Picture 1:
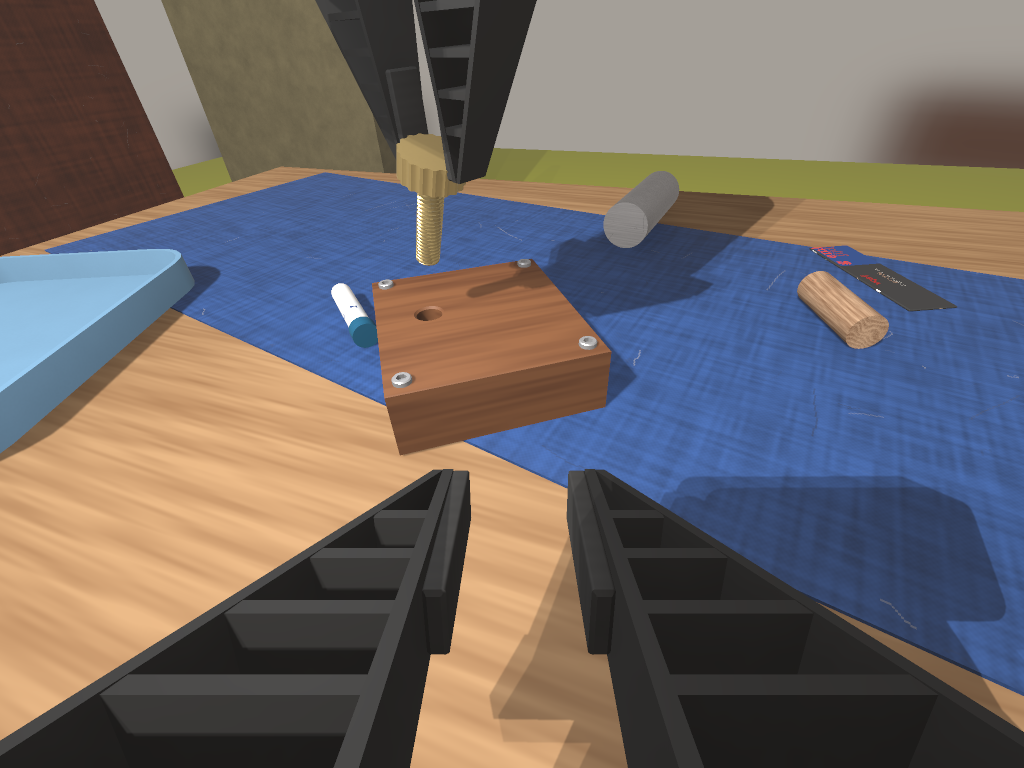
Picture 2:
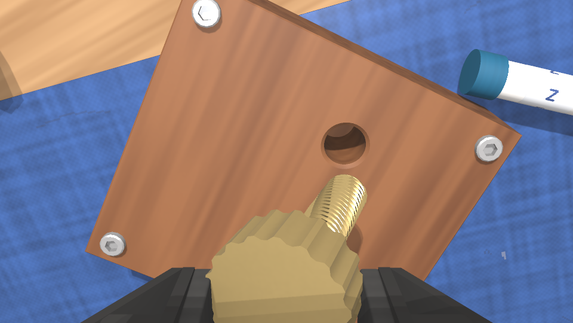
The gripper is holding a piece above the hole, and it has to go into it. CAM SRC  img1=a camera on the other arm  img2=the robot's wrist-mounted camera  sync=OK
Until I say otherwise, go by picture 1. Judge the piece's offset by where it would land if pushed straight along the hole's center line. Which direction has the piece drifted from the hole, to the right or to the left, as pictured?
It has drifted to the right.
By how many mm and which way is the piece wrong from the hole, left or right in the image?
2.6 mm right
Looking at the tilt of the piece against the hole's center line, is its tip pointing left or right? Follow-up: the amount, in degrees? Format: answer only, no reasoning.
9° left
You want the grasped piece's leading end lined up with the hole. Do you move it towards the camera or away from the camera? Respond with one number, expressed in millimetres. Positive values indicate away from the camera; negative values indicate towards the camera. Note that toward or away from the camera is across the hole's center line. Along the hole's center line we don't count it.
0.7
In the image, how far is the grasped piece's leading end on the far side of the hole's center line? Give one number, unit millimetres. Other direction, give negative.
-0.7
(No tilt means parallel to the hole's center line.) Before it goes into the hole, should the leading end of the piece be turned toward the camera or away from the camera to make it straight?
toward
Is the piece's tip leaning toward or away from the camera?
It's leaning away from the camera.
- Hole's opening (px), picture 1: [429, 313]
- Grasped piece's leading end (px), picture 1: [427, 258]
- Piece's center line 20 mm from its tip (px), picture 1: [430, 204]
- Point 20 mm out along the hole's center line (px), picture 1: [420, 260]
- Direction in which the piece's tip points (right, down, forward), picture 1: [-0.19, 0.60, 0.78]
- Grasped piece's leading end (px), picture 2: [346, 193]
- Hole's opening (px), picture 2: [345, 146]
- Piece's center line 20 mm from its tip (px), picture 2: [313, 245]
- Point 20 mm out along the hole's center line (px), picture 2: [356, 182]
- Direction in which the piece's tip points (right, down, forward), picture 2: [0.34, -0.33, 0.88]
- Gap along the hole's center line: 20.5 mm
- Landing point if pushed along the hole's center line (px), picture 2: [336, 154]
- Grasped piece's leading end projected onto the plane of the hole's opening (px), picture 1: [436, 313]
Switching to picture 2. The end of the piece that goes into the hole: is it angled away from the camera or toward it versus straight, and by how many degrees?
Away from the camera, 7°
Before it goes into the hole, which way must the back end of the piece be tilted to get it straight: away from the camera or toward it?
The back end must be tilted 7° away from the camera.
